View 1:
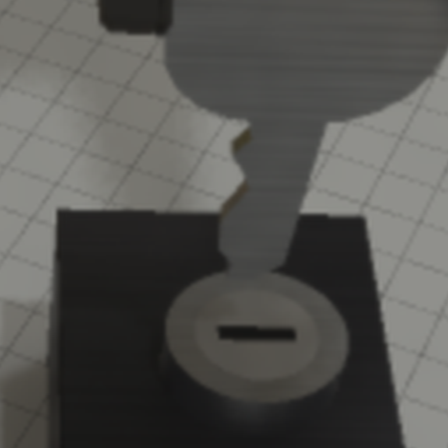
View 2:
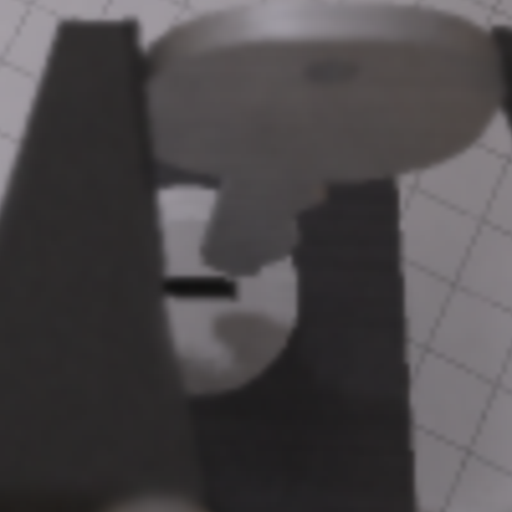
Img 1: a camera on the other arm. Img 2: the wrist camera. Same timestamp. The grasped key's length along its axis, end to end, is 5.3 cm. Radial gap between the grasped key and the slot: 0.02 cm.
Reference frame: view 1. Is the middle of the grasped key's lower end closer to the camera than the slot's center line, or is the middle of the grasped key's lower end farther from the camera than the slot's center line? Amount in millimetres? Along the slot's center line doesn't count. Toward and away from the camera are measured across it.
1.4 mm closer
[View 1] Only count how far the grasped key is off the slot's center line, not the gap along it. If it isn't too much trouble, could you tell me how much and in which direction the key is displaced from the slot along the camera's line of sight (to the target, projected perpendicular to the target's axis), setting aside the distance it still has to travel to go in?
1.4 mm toward the camera
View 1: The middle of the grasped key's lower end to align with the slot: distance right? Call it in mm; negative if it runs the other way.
3.5
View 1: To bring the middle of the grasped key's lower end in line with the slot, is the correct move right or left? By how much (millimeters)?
3.5 mm right
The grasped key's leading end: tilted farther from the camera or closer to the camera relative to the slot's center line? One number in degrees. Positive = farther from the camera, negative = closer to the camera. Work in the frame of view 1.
9
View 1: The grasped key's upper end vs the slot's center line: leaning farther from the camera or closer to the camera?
Closer
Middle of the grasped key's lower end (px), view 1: (239, 272)
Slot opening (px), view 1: (256, 333)
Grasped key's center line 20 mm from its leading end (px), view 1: (271, 156)
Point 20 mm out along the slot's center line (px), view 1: (284, 208)
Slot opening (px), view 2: (192, 287)
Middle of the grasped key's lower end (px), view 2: (242, 266)
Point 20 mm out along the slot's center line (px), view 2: (218, 254)
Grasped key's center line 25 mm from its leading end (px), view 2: (281, 172)
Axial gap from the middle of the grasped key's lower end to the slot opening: 10.6 mm
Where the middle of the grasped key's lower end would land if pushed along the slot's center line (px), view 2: (227, 283)
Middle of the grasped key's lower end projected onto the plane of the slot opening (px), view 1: (226, 336)
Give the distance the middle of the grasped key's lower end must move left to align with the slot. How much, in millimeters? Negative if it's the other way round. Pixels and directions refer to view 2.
3.7
